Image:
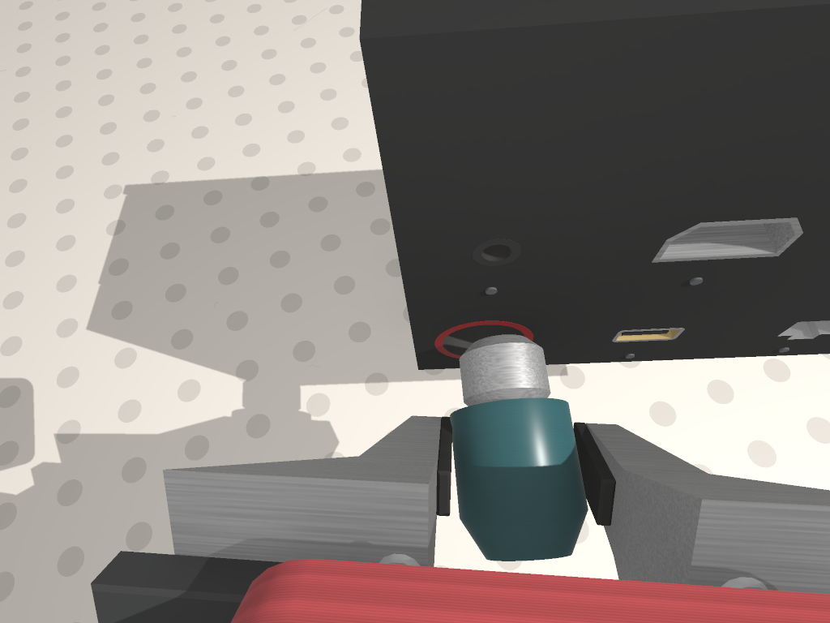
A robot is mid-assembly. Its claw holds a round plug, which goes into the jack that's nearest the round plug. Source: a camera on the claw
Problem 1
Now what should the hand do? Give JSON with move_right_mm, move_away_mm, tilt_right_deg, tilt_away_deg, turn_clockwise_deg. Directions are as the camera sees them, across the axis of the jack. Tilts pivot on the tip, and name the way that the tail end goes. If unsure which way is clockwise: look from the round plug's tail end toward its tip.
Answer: {"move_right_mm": -3.3, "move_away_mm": 3.4, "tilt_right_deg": -2, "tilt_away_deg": -5, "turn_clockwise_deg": 0}

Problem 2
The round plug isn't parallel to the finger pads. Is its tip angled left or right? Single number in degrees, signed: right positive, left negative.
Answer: -6.9

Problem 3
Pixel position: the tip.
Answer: (499, 344)

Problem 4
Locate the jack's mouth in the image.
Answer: (483, 342)

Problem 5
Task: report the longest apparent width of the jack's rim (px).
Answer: 83

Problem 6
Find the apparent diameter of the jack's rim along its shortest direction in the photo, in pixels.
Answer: 32

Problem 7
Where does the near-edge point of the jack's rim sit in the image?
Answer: (481, 324)

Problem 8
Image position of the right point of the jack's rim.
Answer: (525, 338)

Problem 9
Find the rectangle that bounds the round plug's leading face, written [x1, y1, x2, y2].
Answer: [470, 334, 528, 353]

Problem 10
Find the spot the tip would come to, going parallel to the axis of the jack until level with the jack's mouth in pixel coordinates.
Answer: (498, 334)

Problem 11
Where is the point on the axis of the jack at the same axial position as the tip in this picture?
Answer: (484, 351)
